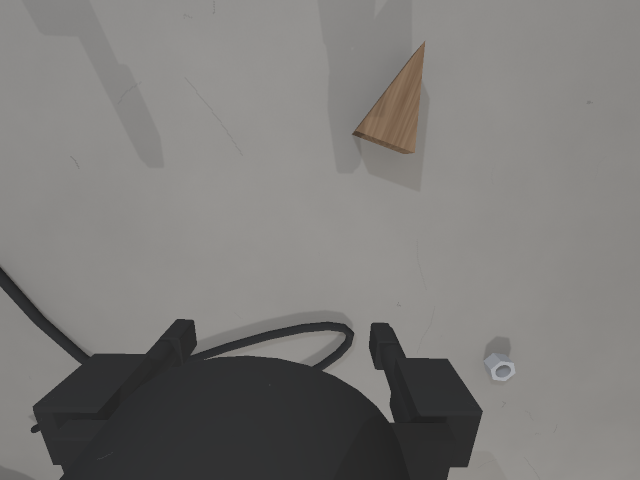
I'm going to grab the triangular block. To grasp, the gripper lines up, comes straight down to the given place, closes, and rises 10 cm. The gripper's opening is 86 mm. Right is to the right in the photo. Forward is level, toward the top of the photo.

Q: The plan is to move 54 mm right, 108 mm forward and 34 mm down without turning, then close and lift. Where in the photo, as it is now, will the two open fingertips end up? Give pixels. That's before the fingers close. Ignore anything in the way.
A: (304, 106) and (472, 112)

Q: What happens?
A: It's held firmly, and lifts cleanly.

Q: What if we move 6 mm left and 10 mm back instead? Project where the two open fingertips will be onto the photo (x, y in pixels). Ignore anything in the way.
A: (187, 350) and (357, 352)

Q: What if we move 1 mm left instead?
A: (194, 332) and (368, 335)

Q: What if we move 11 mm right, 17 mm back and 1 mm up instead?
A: (222, 362) and (390, 365)

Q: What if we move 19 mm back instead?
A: (201, 364) and (367, 366)

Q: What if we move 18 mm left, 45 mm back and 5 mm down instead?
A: (179, 395) and (332, 397)

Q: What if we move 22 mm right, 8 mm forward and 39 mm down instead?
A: (256, 282) and (391, 284)

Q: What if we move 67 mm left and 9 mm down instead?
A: (76, 322) and (241, 325)
